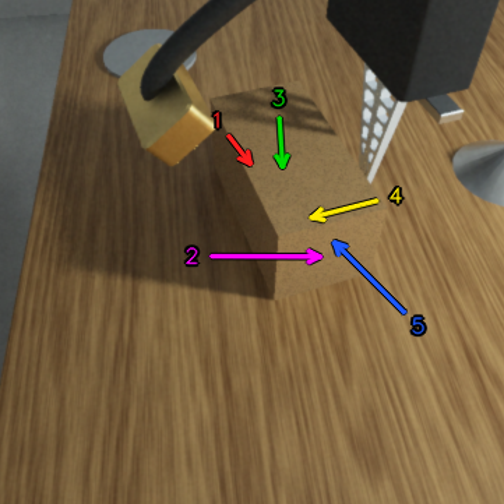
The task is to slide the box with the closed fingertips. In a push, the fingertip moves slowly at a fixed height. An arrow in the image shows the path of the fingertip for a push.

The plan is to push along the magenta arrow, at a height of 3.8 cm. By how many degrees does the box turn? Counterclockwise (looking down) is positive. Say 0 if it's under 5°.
17
